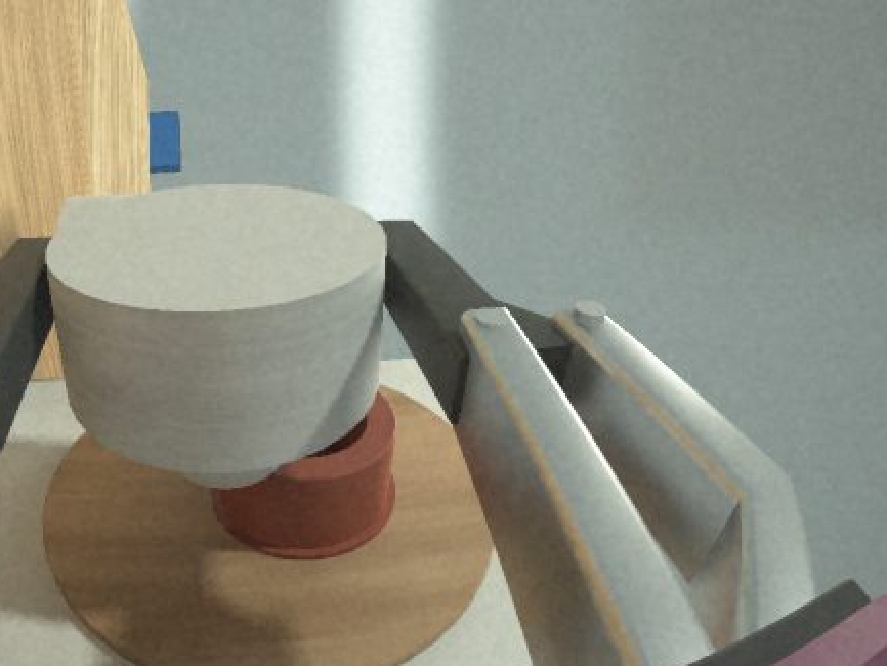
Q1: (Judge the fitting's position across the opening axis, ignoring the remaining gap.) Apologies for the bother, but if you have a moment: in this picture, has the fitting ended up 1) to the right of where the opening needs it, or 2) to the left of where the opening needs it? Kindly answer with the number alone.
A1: 2
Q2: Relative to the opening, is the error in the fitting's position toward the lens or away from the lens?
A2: Toward the lens
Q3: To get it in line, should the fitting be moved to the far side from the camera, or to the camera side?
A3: To the far side from the camera, 11 mm.
